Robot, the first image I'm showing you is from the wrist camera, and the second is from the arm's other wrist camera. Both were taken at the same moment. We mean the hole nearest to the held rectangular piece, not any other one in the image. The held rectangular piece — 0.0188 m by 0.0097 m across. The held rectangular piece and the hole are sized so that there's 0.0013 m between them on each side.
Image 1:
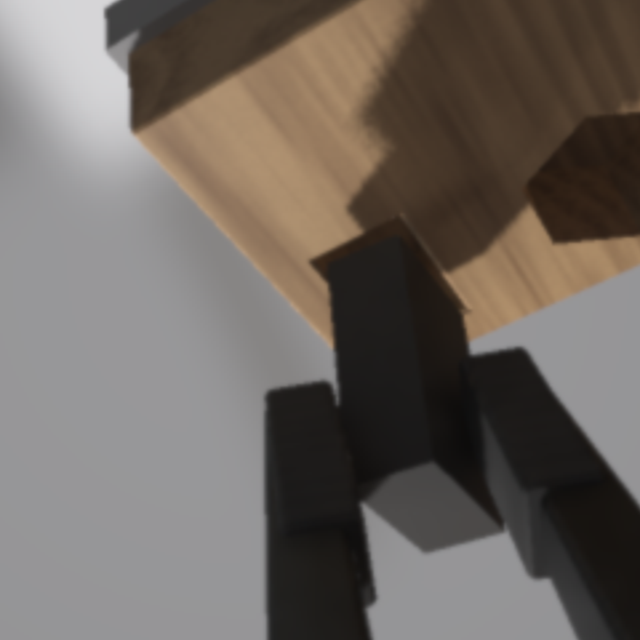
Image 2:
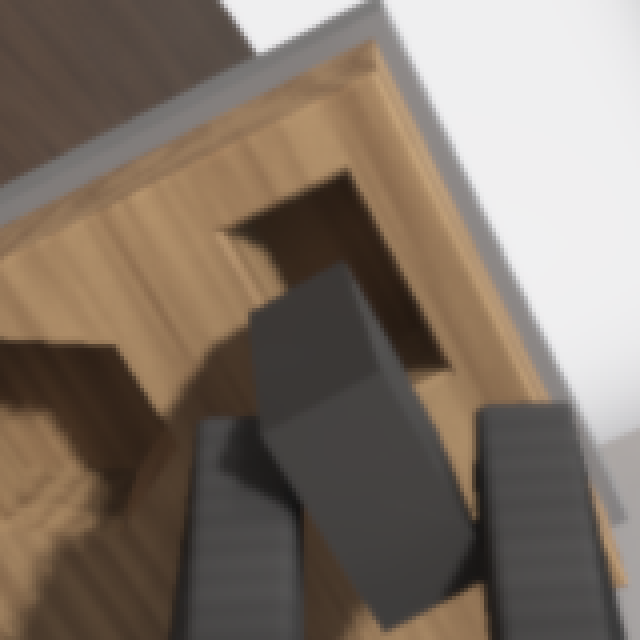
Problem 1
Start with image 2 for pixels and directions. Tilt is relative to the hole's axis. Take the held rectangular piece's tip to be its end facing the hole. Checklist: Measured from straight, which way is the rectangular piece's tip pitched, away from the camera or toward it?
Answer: The tip is pitched 4° away from the camera.
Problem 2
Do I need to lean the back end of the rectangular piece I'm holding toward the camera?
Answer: No.
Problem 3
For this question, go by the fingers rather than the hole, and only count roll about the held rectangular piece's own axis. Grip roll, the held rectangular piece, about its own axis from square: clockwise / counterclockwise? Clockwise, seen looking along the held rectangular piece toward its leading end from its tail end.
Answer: counterclockwise
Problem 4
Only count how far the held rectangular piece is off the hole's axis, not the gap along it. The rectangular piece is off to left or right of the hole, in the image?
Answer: Right
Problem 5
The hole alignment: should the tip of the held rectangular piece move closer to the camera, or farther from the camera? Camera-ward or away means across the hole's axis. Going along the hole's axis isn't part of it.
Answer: closer
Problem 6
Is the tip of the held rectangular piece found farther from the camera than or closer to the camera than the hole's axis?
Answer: farther
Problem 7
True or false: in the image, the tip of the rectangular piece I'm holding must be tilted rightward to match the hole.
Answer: True
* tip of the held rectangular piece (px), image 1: (397, 290)
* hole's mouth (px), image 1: (393, 287)
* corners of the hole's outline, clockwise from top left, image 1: (313, 261), (400, 218), (467, 310), (387, 347)
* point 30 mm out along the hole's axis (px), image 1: (448, 481)
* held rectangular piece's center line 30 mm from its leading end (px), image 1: (428, 510)
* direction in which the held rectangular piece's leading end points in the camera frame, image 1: [-0.02, -0.76, 0.65]
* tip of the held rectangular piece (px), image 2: (345, 373)
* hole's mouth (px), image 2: (338, 305)
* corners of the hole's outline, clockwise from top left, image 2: (222, 234), (344, 174), (447, 372), (332, 425)
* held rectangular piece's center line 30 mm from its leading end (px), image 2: (382, 506)
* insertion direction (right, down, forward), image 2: [-0.04, -0.46, 0.89]
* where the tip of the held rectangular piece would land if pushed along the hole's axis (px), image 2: (345, 352)
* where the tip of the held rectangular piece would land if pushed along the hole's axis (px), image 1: (389, 262)
